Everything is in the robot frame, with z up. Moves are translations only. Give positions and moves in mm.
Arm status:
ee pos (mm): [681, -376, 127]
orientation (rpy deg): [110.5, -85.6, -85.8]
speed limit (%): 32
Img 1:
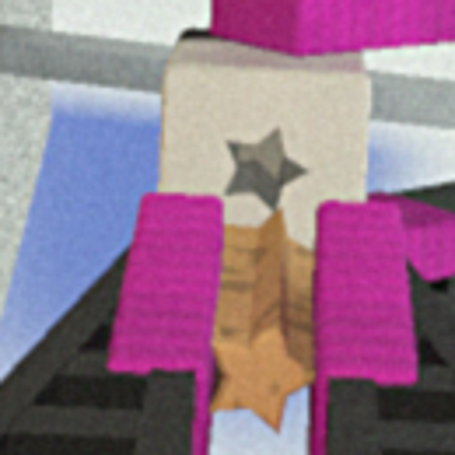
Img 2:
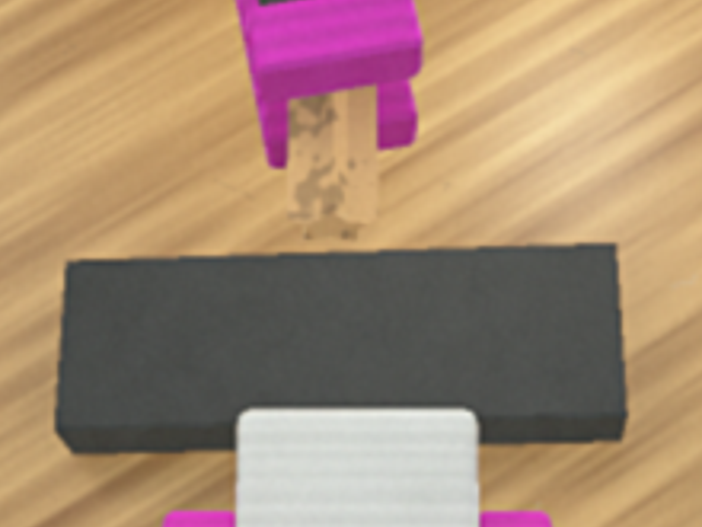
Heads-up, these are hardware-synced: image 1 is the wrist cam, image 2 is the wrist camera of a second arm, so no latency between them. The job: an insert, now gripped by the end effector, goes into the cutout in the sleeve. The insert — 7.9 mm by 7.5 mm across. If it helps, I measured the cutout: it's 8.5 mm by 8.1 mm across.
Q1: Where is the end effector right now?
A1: [681, -376, 127]
